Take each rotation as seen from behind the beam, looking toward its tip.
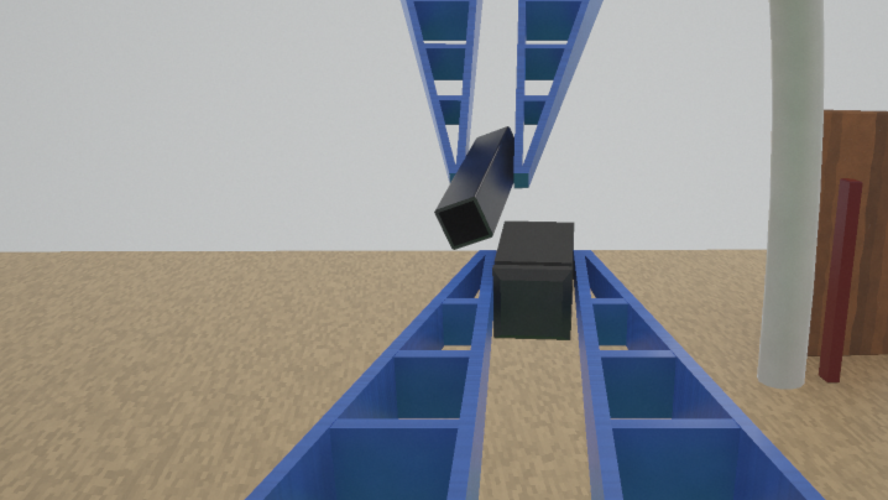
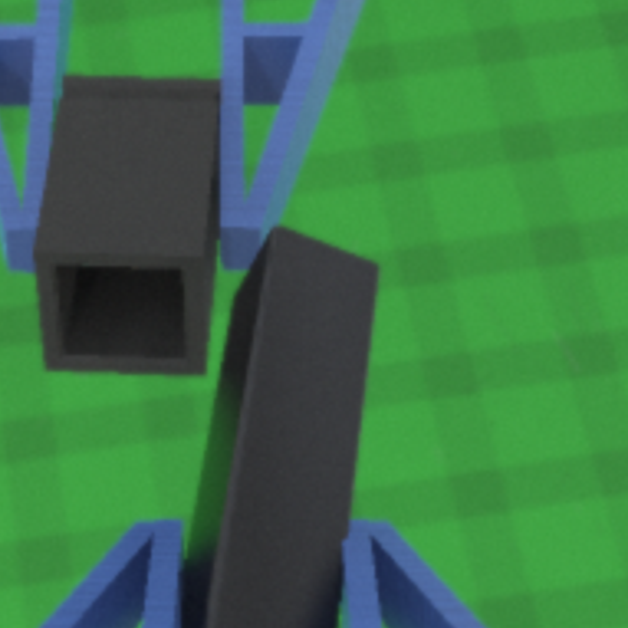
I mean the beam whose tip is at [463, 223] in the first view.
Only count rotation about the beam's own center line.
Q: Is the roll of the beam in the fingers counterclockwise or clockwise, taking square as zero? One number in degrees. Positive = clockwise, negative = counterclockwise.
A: 23
